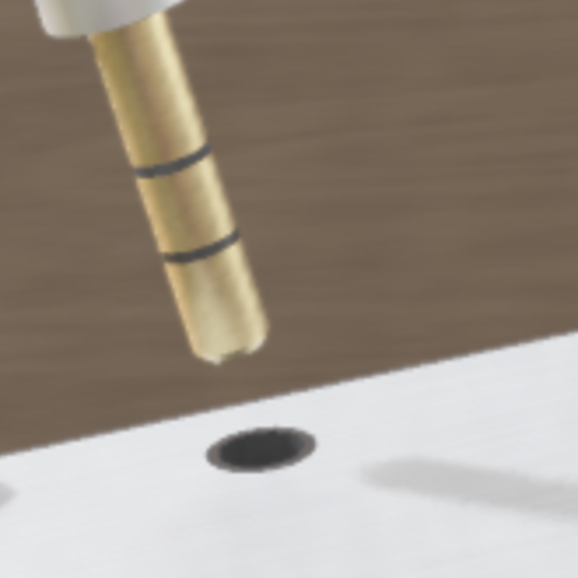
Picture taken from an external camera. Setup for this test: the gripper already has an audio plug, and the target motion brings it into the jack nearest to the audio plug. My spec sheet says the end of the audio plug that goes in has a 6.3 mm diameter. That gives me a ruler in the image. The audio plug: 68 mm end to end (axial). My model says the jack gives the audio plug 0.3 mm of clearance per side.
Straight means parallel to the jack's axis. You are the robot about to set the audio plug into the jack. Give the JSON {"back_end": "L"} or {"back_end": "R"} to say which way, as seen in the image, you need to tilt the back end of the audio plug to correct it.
{"back_end": "R"}
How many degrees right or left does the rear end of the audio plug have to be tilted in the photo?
11° right.
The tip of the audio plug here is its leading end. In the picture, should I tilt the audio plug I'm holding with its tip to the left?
Yes
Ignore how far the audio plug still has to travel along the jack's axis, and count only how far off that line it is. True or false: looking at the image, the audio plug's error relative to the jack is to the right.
False
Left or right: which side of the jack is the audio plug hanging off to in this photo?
left
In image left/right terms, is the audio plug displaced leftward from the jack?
Yes
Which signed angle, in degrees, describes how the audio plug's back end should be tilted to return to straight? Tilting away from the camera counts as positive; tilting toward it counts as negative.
-3°
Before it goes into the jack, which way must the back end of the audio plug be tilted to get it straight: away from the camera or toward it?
The back end must be tilted 3° toward the camera.
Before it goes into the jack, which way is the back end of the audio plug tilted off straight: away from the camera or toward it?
The back end is tilted 3° away from the camera.
